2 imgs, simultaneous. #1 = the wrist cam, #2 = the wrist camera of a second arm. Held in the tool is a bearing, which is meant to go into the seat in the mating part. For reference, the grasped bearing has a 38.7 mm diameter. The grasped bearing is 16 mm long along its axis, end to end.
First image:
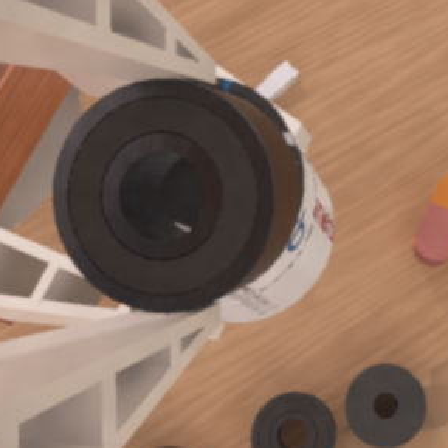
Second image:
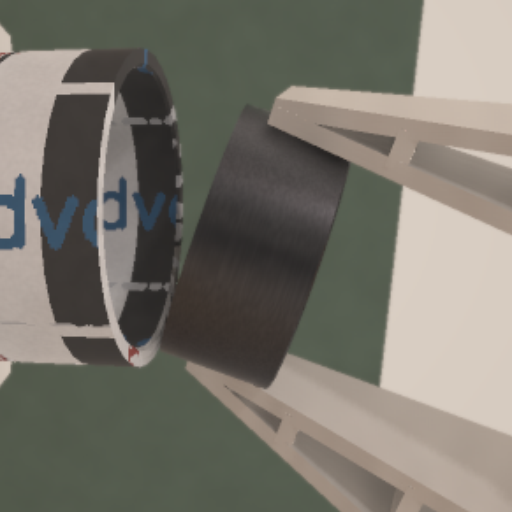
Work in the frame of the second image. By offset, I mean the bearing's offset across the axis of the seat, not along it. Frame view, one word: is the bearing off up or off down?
down

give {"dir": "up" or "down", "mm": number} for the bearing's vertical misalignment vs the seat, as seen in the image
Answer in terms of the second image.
{"dir": "down", "mm": 3}

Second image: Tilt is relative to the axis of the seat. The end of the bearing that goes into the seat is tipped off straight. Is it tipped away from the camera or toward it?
toward

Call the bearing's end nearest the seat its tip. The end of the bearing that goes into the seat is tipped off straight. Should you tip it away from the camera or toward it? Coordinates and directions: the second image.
away

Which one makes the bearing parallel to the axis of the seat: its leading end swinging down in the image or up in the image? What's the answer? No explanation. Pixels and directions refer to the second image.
Down

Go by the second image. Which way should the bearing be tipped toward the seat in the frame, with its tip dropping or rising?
dropping

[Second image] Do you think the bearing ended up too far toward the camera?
No

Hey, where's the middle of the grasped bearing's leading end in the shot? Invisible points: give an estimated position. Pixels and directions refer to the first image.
[198, 193]

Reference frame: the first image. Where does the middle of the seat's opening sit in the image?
[185, 177]

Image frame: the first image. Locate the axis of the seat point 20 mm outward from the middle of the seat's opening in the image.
[143, 138]

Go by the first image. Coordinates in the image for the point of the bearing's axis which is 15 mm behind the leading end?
[164, 195]

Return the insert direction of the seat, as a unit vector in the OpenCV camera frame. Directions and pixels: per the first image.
[0.12, 0.34, 0.93]

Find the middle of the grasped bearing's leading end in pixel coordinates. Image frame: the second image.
[205, 226]

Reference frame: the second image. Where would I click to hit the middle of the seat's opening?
[147, 206]

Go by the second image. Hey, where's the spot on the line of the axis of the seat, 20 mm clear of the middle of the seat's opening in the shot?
[288, 207]

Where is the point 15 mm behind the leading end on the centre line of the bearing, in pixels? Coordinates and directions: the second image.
[301, 260]

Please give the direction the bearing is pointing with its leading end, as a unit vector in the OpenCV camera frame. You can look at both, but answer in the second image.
[-0.94, -0.33, 0.07]

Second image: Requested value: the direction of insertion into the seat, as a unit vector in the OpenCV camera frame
[-0.98, 0.00, 0.20]

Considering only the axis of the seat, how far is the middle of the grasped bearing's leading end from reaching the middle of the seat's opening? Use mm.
7 mm

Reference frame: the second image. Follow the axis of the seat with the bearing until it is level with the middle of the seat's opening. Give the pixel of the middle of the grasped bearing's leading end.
[160, 226]

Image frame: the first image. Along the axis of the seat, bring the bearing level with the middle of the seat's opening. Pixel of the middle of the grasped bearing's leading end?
[211, 204]

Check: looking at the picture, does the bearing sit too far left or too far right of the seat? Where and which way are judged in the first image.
Too far right

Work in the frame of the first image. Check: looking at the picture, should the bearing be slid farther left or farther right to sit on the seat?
Farther left

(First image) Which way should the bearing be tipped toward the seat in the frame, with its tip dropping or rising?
dropping

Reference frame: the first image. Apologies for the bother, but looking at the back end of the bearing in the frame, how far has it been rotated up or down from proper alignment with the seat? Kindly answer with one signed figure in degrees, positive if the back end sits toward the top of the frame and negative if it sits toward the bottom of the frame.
-20°
